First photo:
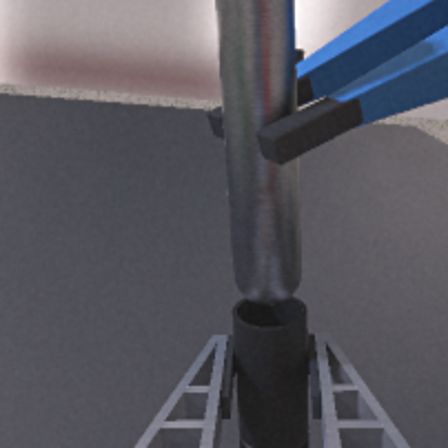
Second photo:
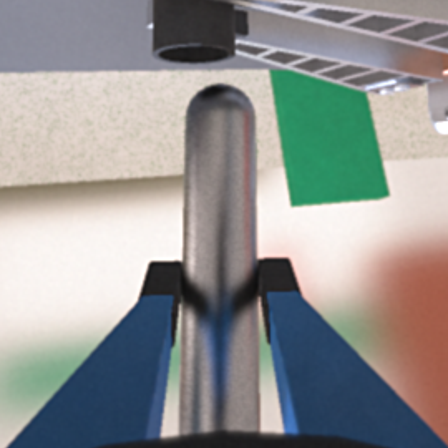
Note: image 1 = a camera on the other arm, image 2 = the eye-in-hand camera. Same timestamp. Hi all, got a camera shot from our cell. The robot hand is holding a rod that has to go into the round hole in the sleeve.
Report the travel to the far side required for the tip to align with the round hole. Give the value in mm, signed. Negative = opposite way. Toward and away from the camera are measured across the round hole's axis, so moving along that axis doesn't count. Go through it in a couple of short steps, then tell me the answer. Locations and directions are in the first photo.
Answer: The first photo: tip at [268, 301], round hole at [269, 310]
The second photo: tip at [220, 84], round hole at [194, 54]
Let g be the gap along the axis, d the offset away from the first photo's camera, and s the offset to the right in the first photo
s ≈ -0.1 mm
In the first photo it looks 2.5 mm out along the axis: 0.87 g + 0.49 d = 2.5
In the second photo it looks 7.2 mm across the axis (right is positive): -0.89 d + 0.45 s = 7.2
Solving: g = 7.5 mm, d = -8.1 mm
Final answer: +8.1

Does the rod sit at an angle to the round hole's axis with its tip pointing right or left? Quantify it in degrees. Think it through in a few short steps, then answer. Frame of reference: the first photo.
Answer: Tip at [268, 301]
50 mm back along its center line: [260, 126]
If it were straight, that would be at [262, 127]
The difference has a component of 2.1 px left
At about 3.92 px/mm, that's 2.1 / 3.92 = 0.5 mm
Its tail end leans asin(0.5 / 50) = 1° that way, so its tip points right
Final answer: Right, 1 degree

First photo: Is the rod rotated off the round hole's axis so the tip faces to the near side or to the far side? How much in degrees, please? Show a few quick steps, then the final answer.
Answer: If it were straight, the rod would be seen about 61° from end-on
It's seen about 63° from end-on
Its tail end leans 63 - 61 = 2° to the far side, so its tip points to the near side
Final answer: Near side, 2 degrees
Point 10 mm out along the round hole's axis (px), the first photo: [268, 280]
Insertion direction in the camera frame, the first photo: [0.05, 0.94, 0.35]
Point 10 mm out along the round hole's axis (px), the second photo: [194, 91]
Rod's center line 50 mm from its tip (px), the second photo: [220, 283]
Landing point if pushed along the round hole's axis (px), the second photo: [220, 58]
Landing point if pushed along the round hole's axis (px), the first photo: [269, 324]
